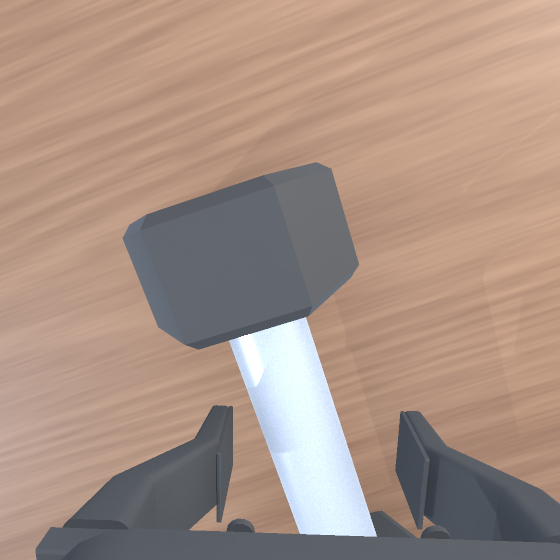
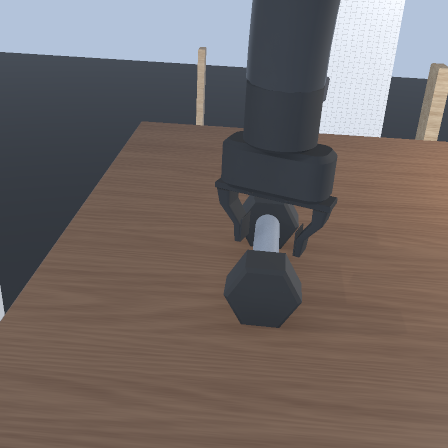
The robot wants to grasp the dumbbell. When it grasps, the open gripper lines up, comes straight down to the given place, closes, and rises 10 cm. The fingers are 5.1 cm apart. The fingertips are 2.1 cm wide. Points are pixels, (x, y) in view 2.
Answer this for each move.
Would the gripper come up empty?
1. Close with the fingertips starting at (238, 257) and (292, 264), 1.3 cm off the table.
No.
